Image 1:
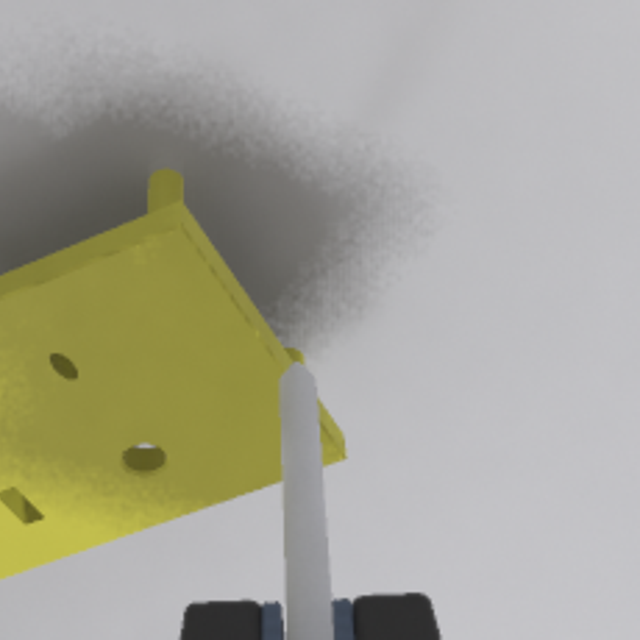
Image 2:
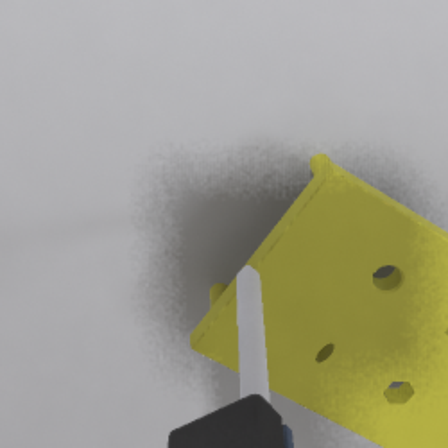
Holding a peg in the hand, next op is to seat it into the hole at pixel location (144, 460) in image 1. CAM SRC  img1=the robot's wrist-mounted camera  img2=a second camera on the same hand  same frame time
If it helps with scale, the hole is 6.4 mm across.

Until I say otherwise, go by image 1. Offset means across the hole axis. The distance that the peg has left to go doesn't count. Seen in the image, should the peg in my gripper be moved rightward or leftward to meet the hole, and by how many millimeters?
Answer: Leftward, 21.5 mm
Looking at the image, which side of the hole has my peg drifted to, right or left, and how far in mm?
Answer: Right, 21.5 mm
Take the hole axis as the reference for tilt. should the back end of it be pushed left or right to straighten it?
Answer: right
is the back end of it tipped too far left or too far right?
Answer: left
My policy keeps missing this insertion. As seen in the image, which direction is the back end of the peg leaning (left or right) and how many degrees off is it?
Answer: Left, 3 degrees
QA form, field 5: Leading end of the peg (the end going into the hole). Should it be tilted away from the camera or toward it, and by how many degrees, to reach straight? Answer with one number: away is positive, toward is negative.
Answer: -6°
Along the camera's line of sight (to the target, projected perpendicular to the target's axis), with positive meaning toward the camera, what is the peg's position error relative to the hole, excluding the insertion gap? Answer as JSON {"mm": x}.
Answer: {"mm": 23.2}
